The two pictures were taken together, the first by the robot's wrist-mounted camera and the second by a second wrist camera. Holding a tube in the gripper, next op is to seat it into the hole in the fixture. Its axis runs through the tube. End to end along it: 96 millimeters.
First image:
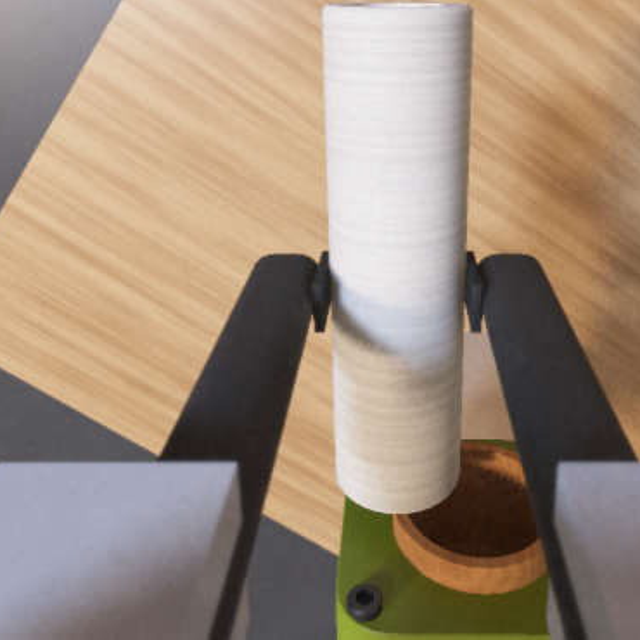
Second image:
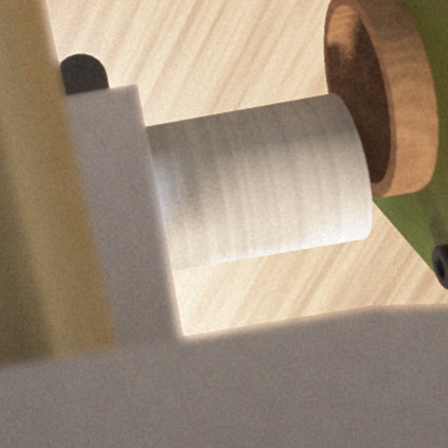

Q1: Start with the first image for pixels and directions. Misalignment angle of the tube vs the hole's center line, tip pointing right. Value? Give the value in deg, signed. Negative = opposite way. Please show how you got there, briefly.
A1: Tip at [397, 467]
50 mm back along its center line: [397, 250]
If it were straight, that would be at [400, 251]
The difference has a component of 2.4 px left
At about 5.14 px/mm, that's 2.4 / 5.14 = 0.5 mm
Its rear end leans asin(0.5 / 50) = 1° that way, so its tip points right
Answer: 1
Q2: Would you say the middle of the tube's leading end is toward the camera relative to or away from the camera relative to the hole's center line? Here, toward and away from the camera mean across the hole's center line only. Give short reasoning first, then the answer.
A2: The first image: tip at [397, 467], hole at [476, 497]
The second image: tip at [345, 165], hole at [355, 94]
Let g be the gap along the axis, d the offset away from the first image's camera, and s the offset to the right in the first image
s ≈ -16.6 mm
In the first image it looks 4.2 mm out along the axis: 0.75 g + 0.66 d + 0.05 s = 4.2
In the second image it looks 4.0 mm out along the axis: 0.96 g + 0.26 d - 0.11 s = 4.0
Solving: g = 0.3 mm, d = 7.3 mm
Answer: Away
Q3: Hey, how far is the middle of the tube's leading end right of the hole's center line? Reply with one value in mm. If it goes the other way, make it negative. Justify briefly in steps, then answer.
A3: Tip at [397, 467], hole at [476, 497]
Gap along the axis ≈ 0.3 mm
Pushed straight in, it lands at [397, 468]
Its miss has a component of 79.5 px left
Scale that way ≈ 4.8 px/mm
Offset = 79.5 / 4.8 = 16.6 mm
Answer: -16.6
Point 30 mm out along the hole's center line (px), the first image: [483, 368]
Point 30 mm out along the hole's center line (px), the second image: [174, 125]
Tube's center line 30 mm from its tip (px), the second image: [181, 193]
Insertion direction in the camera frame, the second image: [0.98, -0.17, -0.04]
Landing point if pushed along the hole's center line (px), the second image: [347, 165]
